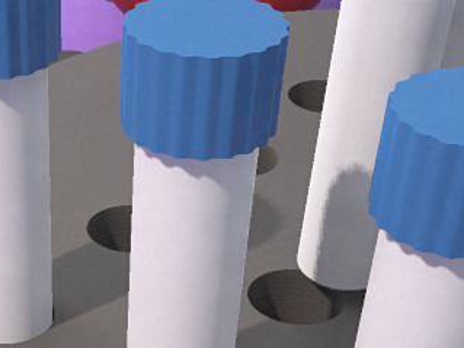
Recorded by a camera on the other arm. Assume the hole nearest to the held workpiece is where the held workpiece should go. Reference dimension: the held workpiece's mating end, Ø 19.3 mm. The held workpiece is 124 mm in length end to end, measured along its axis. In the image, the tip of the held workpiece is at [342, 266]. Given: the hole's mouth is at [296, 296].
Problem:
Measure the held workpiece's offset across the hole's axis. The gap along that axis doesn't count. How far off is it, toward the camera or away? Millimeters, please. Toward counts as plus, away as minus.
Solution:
-10.7 mm
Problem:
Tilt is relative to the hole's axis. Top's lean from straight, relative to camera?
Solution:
3° toward the camera.
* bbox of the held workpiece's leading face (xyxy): [301, 242, 383, 291]
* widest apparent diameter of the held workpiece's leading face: 83 px
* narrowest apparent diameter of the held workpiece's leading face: 47 px
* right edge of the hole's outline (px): [345, 303]
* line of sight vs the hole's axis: 57 degrees
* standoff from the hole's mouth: 1.9 mm
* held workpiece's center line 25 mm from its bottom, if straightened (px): [363, 155]
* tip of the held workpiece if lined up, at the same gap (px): [297, 288]
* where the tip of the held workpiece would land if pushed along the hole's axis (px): [340, 273]
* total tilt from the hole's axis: 3 degrees
